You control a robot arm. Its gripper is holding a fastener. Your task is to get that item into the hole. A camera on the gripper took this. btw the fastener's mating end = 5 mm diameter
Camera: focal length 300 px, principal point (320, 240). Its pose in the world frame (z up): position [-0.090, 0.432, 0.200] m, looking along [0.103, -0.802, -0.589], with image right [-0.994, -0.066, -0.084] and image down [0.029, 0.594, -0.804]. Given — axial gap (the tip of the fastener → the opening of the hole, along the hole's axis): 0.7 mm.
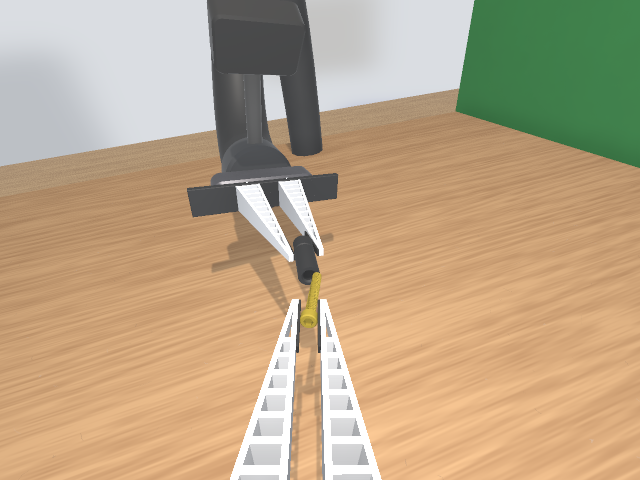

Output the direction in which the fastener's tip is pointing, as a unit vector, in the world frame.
[-0.02, -0.99, -0.16]
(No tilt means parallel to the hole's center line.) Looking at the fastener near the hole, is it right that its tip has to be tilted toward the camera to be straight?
Yes
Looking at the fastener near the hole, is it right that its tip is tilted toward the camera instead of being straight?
No
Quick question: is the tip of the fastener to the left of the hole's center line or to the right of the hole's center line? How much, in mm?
right, 4 mm
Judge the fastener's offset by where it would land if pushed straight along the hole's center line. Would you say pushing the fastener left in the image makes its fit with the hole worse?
No
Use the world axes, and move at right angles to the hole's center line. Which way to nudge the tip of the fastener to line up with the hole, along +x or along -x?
+x
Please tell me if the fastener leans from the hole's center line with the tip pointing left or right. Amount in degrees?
right, 13.8°
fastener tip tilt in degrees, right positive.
13.8
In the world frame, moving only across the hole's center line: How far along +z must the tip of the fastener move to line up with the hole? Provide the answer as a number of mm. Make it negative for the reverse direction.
0
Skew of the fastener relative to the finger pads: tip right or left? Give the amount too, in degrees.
right, 6.9°
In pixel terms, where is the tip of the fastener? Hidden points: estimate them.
(317, 275)
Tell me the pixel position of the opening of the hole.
(309, 276)
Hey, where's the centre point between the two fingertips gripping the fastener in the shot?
(309, 302)
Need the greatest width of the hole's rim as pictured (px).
12 px
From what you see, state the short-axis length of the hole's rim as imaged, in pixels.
9 px
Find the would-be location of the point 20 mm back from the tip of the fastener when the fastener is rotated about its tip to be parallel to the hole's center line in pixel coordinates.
(323, 301)
